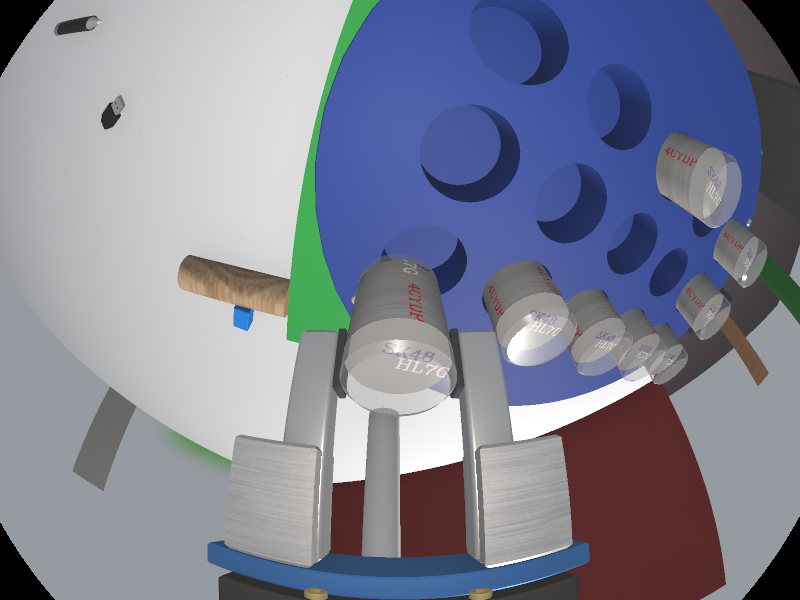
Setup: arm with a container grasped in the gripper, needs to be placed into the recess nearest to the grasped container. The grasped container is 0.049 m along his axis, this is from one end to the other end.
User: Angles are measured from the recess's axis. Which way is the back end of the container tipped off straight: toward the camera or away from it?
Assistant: The back end is tipped toward the camera.

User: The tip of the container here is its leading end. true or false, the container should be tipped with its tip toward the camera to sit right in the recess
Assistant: true

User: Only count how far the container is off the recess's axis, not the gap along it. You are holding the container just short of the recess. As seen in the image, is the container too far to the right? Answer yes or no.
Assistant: No

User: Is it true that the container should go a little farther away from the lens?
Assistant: No

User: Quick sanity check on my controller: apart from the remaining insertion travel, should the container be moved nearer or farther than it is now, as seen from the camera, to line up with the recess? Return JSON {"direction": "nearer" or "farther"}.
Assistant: {"direction": "nearer"}

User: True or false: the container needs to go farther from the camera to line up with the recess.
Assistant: False
